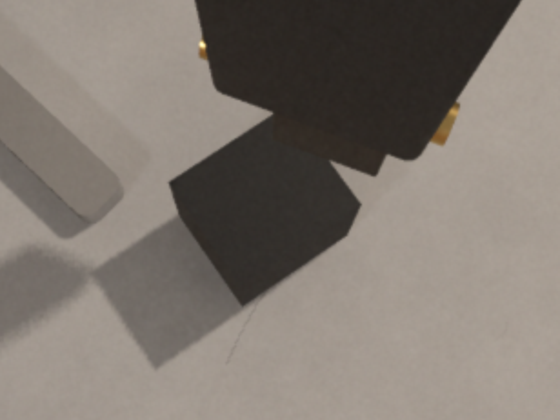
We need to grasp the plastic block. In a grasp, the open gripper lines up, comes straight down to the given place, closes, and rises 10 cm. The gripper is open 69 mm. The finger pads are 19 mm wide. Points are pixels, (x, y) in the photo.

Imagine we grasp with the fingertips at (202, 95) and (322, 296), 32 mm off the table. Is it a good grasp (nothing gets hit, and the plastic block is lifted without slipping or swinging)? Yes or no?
Yes
